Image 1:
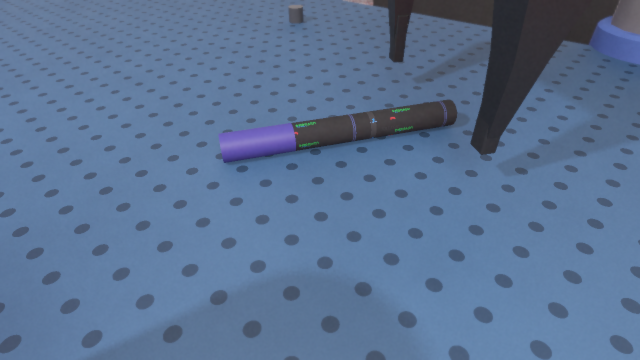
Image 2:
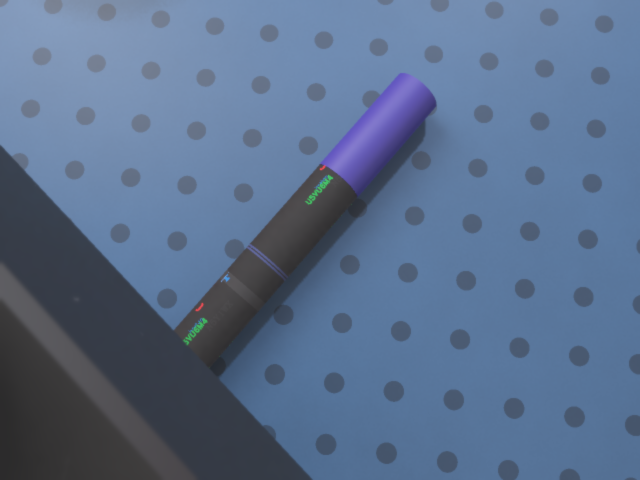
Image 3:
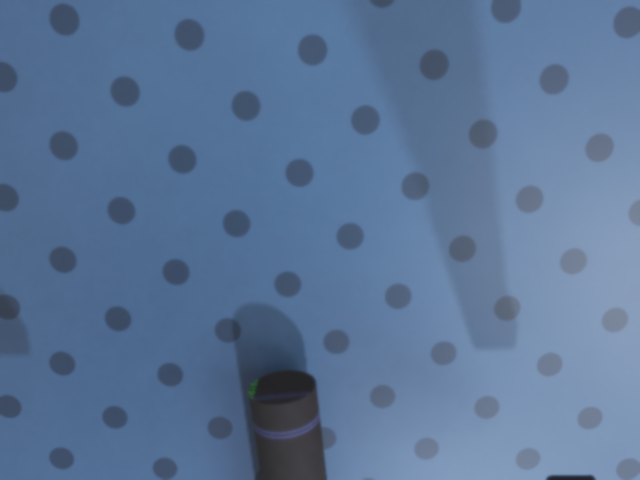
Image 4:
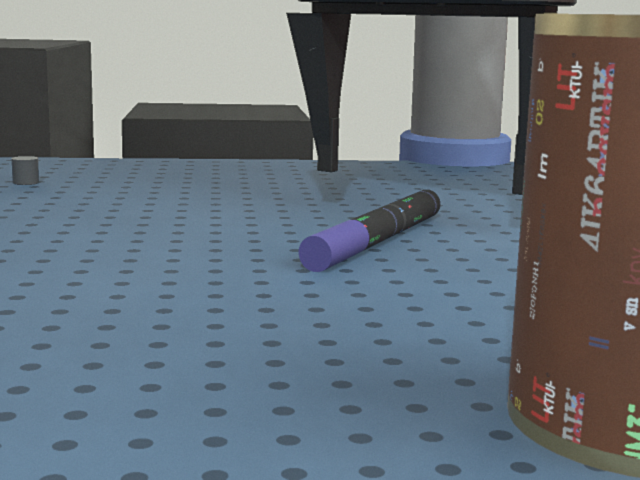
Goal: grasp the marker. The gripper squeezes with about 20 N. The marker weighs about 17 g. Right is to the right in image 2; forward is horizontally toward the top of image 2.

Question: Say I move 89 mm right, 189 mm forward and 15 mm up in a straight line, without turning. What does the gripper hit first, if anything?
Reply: The can
